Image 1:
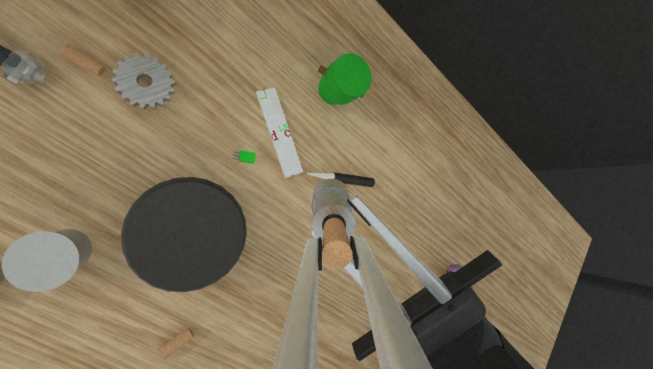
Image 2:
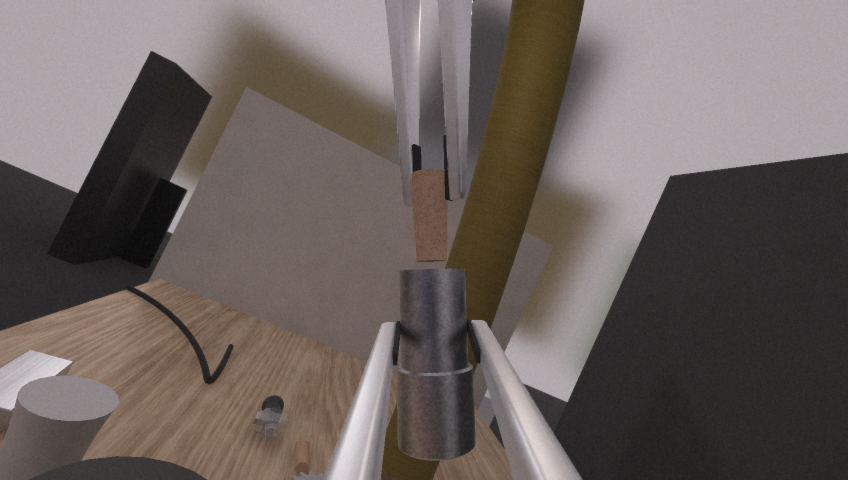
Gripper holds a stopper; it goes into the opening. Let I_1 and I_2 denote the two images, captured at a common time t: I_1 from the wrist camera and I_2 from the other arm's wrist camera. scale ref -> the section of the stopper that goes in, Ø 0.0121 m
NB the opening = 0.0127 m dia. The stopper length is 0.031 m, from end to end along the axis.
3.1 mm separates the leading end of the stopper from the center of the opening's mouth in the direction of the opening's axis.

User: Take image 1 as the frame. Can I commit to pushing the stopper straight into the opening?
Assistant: Yes. It's lined up and straight, so push it straight in.
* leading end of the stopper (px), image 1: (334, 227)
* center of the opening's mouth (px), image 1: (333, 225)
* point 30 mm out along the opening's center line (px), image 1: (336, 250)
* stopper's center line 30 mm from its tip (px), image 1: (336, 253)
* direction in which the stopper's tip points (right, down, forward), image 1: [-0.01, -0.23, 0.97]
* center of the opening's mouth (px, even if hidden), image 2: (432, 270)
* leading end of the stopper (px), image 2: (431, 261)
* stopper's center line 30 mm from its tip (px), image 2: (429, 176)
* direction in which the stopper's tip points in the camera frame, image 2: [0.02, 0.99, -0.11]
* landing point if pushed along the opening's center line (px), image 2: (432, 270)
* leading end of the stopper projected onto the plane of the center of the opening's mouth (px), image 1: (333, 225)
